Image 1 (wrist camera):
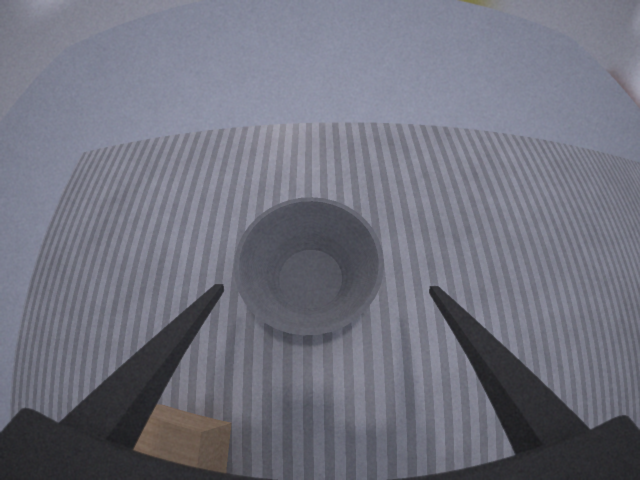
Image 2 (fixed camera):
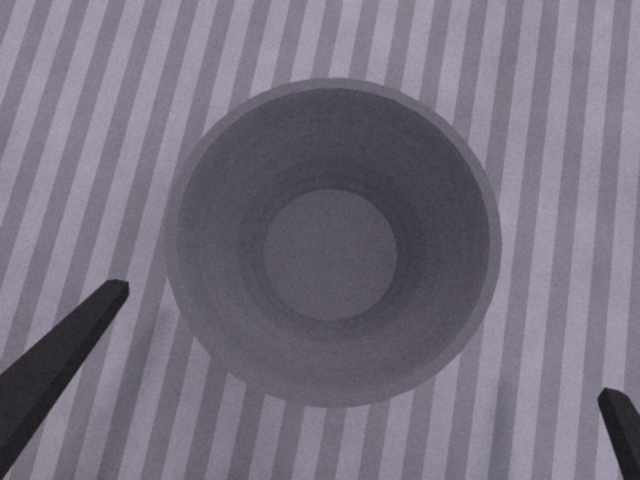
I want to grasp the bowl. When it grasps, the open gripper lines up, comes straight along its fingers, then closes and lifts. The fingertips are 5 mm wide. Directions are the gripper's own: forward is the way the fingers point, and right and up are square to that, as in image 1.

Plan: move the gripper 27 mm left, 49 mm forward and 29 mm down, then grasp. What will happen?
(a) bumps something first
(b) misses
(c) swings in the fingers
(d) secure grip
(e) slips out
e

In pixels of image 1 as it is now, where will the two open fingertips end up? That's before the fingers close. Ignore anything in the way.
[215, 291] and [366, 294]
